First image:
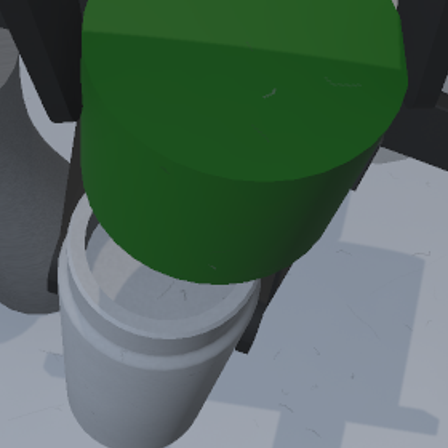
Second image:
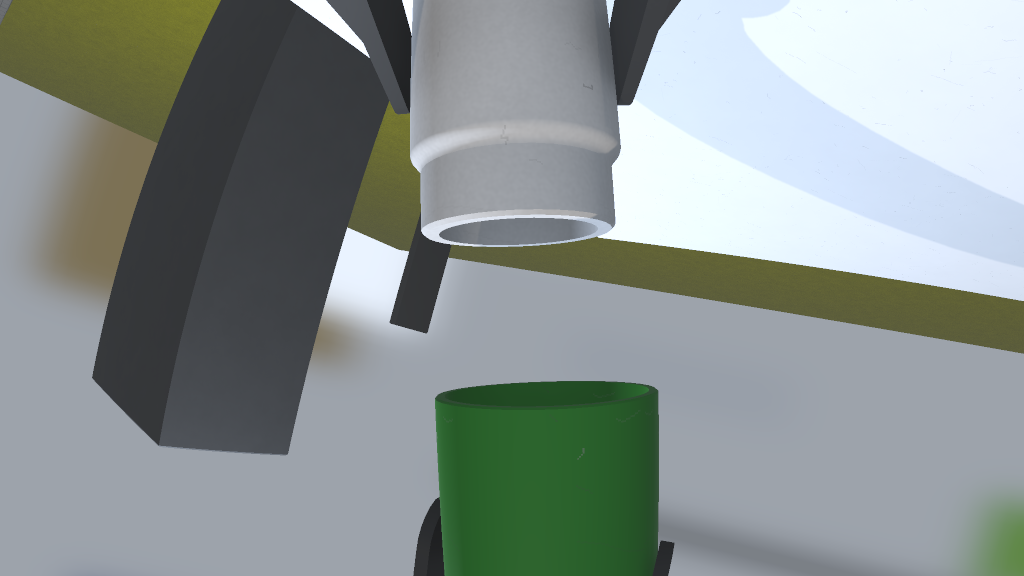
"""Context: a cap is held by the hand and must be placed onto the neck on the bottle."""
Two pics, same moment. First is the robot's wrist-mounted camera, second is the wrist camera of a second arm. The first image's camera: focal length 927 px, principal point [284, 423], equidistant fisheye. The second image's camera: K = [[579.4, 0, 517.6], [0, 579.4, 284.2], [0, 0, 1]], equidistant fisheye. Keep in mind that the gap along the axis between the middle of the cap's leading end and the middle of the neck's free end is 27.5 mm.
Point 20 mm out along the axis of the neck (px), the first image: [178, 191]
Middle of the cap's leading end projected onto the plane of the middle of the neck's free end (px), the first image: [191, 237]
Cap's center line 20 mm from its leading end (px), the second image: [549, 505]
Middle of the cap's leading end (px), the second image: [546, 391]
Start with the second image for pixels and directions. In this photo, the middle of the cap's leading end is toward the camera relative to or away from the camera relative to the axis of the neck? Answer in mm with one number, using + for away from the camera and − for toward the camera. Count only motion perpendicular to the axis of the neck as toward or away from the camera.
-2.1
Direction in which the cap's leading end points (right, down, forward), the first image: [-0.20, 0.20, 0.96]
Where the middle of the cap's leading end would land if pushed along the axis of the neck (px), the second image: [539, 230]
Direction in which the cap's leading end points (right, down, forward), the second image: [-0.03, -1.00, 0.07]
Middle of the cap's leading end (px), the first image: [213, 163]
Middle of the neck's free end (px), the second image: [518, 233]
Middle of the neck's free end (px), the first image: [166, 242]
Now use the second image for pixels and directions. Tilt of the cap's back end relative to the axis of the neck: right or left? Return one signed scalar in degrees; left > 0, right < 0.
0
